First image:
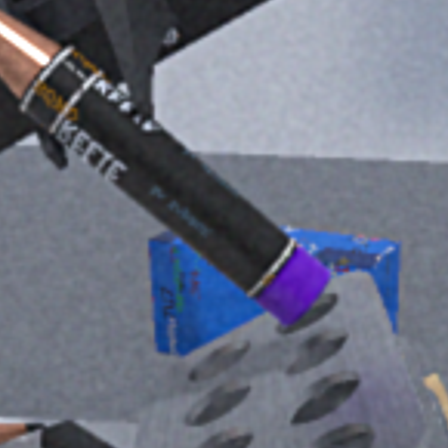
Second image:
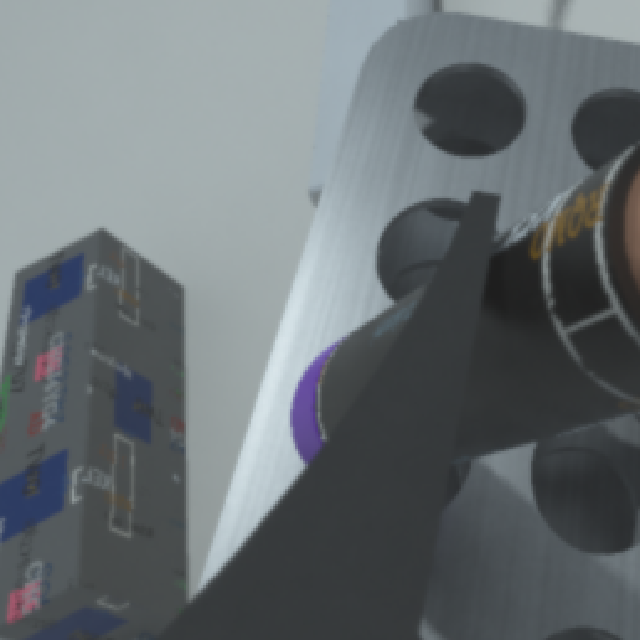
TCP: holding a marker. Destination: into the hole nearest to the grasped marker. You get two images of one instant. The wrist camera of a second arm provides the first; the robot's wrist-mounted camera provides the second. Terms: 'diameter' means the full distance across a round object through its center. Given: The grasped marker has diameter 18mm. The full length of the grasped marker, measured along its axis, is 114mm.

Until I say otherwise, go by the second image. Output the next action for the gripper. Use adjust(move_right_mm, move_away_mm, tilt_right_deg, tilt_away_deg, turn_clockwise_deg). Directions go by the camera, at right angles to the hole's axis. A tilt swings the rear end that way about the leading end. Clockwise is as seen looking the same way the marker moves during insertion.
adjust(5.7, -1.0, -19, 11, 0)
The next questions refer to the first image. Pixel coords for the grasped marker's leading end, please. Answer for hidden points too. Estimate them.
[309, 300]
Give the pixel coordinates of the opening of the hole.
[313, 351]
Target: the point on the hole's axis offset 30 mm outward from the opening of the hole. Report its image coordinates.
[254, 252]
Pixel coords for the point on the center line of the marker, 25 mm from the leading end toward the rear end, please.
[231, 234]
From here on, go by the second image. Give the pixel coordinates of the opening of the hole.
[401, 446]
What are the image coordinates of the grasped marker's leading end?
[359, 411]
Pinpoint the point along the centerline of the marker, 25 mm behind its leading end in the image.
[430, 378]
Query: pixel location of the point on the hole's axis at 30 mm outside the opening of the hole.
[409, 367]
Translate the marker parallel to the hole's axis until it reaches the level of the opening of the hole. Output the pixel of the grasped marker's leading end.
[359, 441]
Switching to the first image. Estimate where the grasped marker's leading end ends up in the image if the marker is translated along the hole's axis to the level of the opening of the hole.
[333, 340]
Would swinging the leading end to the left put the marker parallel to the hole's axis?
yes
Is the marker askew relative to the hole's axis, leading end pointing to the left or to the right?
right
